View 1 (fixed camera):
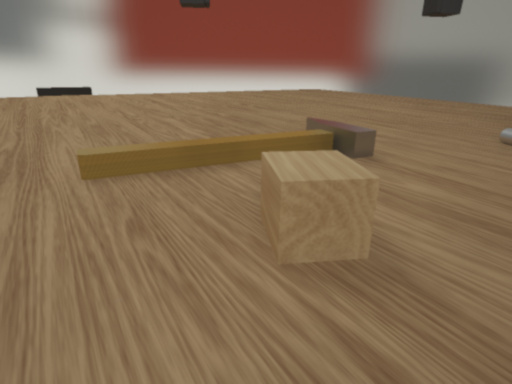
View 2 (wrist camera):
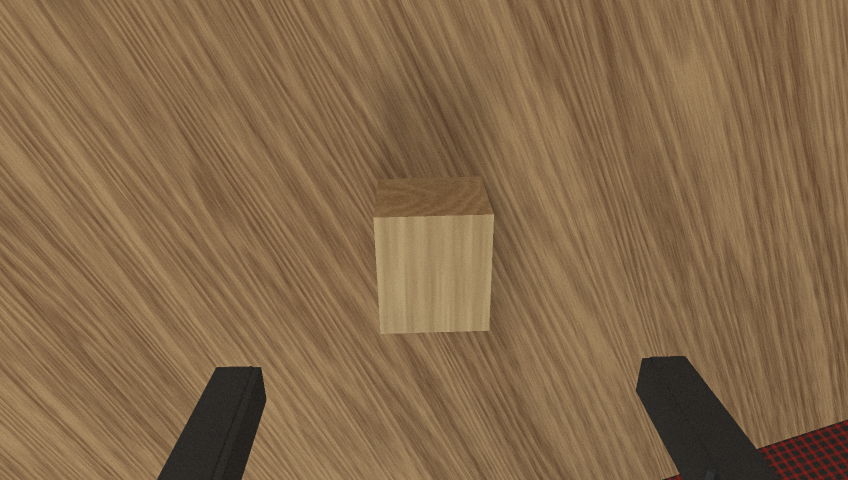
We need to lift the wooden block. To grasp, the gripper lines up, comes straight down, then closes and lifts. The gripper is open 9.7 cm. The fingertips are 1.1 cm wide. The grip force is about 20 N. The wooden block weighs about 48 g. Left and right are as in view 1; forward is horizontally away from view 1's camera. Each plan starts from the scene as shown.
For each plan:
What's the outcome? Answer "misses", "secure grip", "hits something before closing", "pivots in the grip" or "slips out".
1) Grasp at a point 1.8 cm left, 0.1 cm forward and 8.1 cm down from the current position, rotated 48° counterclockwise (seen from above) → slips out
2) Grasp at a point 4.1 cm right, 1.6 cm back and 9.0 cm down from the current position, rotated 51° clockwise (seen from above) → hits something before closing
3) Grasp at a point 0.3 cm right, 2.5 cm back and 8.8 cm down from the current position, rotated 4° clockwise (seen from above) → secure grip
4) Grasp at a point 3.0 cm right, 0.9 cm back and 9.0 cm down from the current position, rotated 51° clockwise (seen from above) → slips out
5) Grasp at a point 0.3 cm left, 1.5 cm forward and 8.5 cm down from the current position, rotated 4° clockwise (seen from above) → secure grip
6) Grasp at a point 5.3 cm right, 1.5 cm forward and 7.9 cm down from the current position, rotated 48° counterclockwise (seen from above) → hits something before closing
